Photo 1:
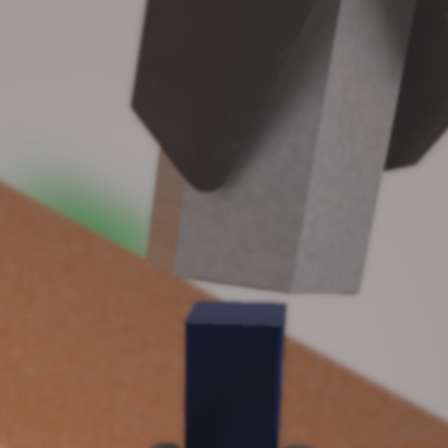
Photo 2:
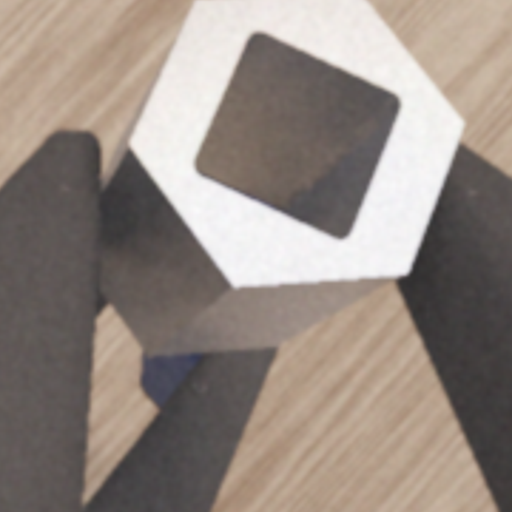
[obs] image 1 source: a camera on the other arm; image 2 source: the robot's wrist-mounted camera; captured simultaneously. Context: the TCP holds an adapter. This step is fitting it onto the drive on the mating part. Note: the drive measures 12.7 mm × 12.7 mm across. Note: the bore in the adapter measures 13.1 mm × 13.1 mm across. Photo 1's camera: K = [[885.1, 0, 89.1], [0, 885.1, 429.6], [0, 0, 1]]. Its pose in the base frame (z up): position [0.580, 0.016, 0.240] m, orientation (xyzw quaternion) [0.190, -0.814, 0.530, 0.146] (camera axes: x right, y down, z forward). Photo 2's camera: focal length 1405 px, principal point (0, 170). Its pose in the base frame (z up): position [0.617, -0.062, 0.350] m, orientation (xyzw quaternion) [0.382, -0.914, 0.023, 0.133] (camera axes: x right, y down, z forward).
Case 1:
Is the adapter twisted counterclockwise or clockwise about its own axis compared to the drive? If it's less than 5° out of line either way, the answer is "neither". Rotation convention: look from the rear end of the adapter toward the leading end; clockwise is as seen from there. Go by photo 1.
Counterclockwise
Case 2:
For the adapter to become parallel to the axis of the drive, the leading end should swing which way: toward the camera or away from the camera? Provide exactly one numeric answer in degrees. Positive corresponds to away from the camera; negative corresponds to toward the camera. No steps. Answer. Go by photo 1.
7
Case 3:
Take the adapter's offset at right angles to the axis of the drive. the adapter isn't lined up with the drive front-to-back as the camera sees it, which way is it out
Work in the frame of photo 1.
forward, toward the camera
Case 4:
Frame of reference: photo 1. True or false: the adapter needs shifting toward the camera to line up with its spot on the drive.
False
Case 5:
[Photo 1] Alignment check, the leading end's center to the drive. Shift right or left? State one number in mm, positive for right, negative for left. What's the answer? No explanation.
-1.2
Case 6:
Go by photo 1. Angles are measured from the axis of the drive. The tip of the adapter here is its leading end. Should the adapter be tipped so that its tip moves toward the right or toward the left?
Its tip should move toward the right.
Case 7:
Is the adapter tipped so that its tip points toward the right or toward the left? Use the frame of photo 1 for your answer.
Its tip points toward the left.
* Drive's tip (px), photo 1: (237, 312)
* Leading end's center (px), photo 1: (247, 278)
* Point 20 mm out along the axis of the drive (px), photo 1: (241, 157)
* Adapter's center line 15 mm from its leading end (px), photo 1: (268, 148)
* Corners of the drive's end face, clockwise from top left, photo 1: (196, 300), (287, 302), (283, 326), (183, 322)
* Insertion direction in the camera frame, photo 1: [0.03, 0.93, 0.37]
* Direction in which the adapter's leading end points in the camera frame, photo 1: [-0.11, 0.96, 0.27]
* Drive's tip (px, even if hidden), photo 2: (259, 171)
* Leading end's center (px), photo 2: (197, 239)
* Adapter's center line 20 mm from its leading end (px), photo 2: (248, 186)
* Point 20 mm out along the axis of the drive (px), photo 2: (278, 111)
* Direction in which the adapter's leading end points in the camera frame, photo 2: [-0.08, 0.28, 0.96]
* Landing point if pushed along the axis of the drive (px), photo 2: (194, 255)
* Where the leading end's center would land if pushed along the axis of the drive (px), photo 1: (246, 335)
